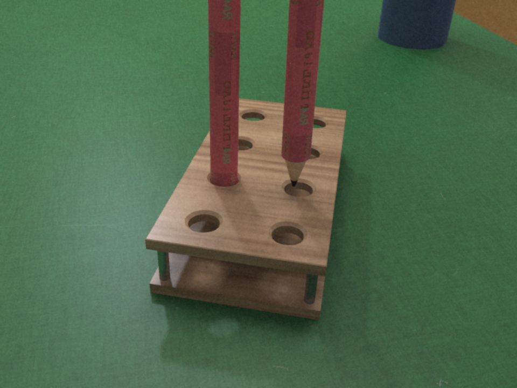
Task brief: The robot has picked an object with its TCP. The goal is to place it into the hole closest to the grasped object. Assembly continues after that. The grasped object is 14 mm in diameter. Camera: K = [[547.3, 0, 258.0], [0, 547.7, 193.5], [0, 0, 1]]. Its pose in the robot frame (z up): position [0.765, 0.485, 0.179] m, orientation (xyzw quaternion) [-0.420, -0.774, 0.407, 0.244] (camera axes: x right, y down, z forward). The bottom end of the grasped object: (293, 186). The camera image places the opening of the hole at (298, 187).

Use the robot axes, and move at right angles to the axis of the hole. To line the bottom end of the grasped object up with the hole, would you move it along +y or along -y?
+y

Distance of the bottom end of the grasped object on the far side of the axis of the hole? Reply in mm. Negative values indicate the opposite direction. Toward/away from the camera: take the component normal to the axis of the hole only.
-2.2

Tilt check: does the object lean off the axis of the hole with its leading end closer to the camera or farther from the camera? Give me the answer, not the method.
Farther

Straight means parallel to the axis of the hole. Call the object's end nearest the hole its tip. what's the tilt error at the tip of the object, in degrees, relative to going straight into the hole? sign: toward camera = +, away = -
-2°

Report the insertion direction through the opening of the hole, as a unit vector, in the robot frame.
[0.00, 0.00, -1.00]

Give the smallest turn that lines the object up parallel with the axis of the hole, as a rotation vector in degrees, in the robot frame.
[0, -2, 0]

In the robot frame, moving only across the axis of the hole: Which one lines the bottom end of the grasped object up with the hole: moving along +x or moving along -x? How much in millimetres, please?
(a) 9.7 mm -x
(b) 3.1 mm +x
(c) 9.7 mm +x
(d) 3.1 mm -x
d

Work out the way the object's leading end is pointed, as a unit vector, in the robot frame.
[-0.04, -0.01, -1.00]
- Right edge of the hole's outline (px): (313, 188)
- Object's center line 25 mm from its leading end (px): (296, 142)
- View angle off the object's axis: 55 deg
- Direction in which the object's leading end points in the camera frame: [-0.02, 0.81, 0.58]
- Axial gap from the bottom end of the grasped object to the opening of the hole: 1.9 mm
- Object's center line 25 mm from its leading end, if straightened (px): (297, 141)
